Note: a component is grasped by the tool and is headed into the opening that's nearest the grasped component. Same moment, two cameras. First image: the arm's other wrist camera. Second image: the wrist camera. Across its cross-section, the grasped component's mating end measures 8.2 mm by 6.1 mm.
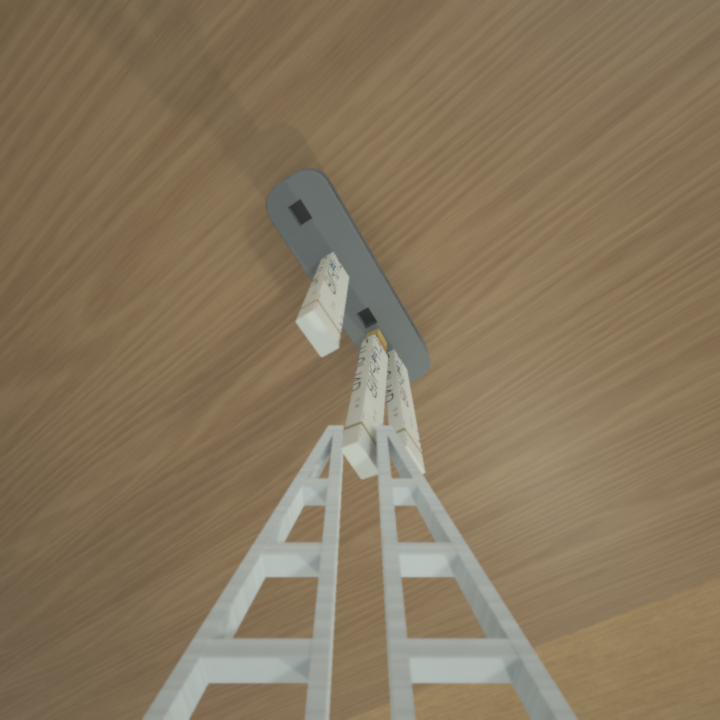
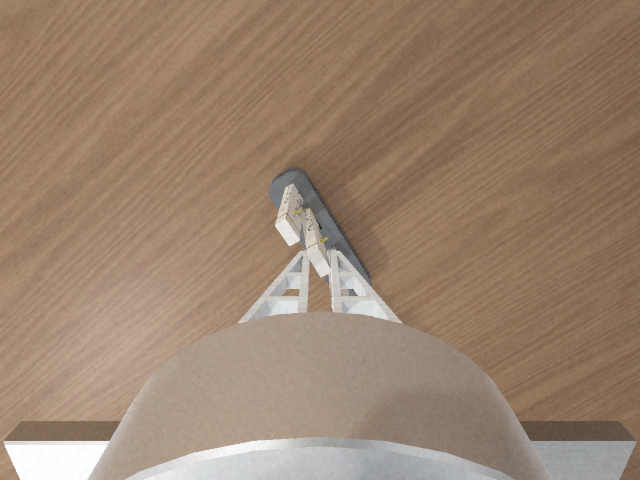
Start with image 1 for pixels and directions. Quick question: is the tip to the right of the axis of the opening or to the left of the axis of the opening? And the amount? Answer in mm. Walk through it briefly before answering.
Tip at (376, 337), opening at (366, 318)
Gap along the axis ≈ 1.1 mm
Pushed straight in, it lands at (376, 337)
Its miss has a component of 9.5 px to the right
Scale that way ≈ 2.2 px/mm
Offset = 9.5 / 2.2 = 4.3 mm
=> 4.3 mm right
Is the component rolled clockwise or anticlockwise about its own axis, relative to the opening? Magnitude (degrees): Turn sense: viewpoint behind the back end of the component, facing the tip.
3° clockwise
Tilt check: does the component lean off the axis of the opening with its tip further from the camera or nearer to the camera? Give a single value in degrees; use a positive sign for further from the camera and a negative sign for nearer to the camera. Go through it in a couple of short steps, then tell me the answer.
If it were straight, the component would be seen about 24° from end-on
It's seen about 26° from end-on
Its back end leans 26 - 24 = 2° further from the camera, so its tip points nearer to the camera
=> -2
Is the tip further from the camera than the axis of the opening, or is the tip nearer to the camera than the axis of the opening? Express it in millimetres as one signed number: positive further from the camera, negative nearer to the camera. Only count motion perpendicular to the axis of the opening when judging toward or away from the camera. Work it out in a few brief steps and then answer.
Image 1: tip at (376, 337), opening at (366, 318)
Image 2: tip at (308, 213), opening at (315, 225)
Let g be the gap along the axis, d the offset away from image 1's camera, and s the offset to the right in image 1
s ≈ 4.3 mm
In image 1 it looks 9.0 mm out along the axis: 0.36 g + 0.93 d - 0.03 s = 9.0
In image 2 it looks -8.3 mm out along the axis: 0.35 g - 0.94 d + 0.03 s = -8.3
Solving: g = 1.1 mm, d = 9.4 mm
=> 9.4
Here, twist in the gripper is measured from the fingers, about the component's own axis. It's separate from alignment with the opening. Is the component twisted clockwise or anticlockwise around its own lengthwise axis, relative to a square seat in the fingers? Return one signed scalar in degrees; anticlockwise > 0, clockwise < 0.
29
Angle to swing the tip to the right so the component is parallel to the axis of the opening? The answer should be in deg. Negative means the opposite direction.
-5
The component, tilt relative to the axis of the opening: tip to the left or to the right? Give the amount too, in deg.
5° right
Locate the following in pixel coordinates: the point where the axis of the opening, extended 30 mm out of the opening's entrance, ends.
(366, 346)
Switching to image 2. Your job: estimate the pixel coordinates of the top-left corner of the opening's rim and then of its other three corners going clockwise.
(308, 223), (316, 218), (322, 228), (314, 233)
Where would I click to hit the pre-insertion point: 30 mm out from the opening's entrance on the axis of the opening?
(315, 243)
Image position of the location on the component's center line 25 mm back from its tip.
(311, 225)
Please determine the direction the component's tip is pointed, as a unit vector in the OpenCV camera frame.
[-0.09, -0.35, 0.93]
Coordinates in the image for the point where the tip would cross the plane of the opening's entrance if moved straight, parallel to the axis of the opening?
(308, 212)
